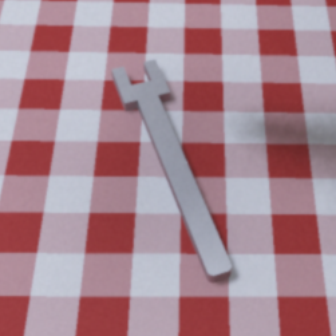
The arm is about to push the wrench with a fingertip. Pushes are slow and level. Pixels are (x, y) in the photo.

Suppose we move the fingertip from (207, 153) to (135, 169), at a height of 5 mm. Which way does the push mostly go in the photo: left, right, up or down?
left

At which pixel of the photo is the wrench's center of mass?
(168, 151)

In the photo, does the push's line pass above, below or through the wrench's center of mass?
Below it

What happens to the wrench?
It slides, and turns clockwise by about 25° (seen from above).
